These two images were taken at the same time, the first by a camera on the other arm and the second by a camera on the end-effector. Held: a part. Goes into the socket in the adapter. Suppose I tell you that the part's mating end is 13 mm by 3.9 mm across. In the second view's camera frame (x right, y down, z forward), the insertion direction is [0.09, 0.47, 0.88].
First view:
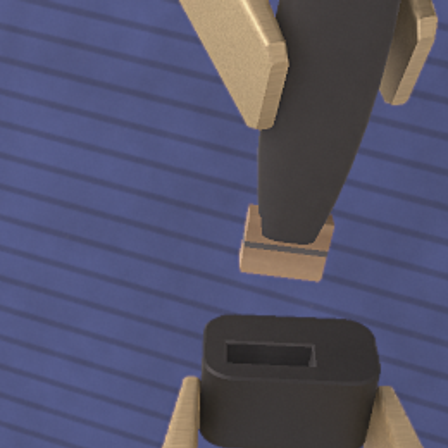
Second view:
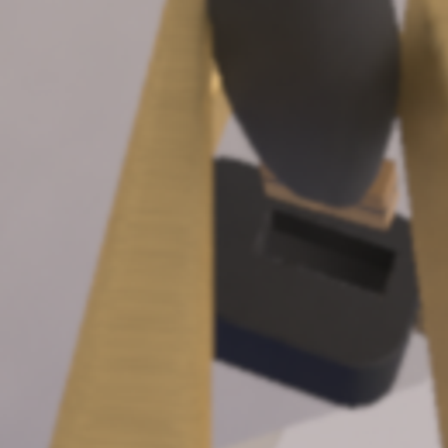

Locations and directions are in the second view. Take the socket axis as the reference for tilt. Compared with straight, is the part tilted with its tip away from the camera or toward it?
It's tilted with its tip away from the camera.
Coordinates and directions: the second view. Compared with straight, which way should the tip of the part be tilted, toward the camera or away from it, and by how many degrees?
Toward the camera, 3°
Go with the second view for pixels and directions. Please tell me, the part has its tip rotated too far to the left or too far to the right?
Too far to the right.
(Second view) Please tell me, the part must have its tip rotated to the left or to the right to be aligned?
To the left.
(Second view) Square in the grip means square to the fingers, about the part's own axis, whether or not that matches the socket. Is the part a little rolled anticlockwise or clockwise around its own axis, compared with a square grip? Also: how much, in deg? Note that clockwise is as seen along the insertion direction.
18° clockwise
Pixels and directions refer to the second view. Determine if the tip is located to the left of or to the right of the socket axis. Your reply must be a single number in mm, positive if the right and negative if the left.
0
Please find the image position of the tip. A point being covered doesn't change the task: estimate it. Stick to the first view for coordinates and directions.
[278, 271]
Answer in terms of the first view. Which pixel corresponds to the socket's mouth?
[269, 353]
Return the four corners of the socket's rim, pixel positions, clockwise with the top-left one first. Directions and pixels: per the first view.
[226, 341], [312, 345], [314, 365], [226, 361]
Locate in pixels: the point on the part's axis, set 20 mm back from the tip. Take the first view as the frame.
[305, 150]
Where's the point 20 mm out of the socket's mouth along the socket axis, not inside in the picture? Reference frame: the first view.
[281, 251]
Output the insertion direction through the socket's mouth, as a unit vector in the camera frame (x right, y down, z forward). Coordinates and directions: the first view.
[0.00, 0.75, 0.66]
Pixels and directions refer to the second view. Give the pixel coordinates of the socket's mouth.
[326, 250]
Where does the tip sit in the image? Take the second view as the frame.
[332, 196]
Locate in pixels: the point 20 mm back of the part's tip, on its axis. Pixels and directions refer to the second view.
[319, 119]
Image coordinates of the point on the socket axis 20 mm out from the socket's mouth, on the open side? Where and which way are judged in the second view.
[336, 178]
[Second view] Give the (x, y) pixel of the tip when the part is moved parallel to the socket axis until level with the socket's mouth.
[325, 253]
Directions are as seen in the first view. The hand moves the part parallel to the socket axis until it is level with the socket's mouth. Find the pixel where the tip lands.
[269, 351]
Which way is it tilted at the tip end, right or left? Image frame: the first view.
left
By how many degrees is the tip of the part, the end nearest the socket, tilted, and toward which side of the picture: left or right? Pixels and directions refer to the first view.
6° to the left
